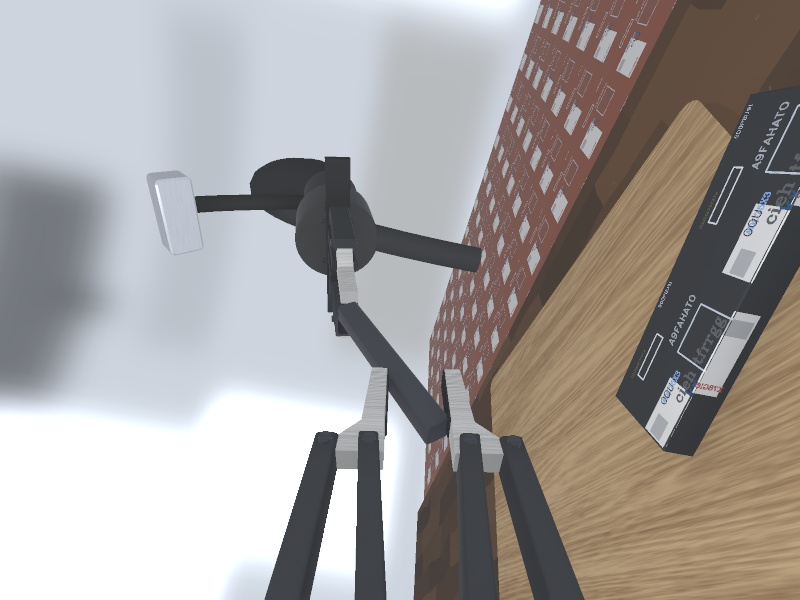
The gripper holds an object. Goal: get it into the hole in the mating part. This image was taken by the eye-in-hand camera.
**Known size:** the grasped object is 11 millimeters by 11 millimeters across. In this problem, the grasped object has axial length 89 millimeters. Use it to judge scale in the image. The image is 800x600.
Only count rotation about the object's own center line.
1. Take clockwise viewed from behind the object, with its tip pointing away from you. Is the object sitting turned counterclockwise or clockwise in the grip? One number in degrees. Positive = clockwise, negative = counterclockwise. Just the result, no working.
1

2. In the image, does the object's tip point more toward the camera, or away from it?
away

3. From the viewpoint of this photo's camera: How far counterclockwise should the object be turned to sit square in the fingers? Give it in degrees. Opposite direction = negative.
1
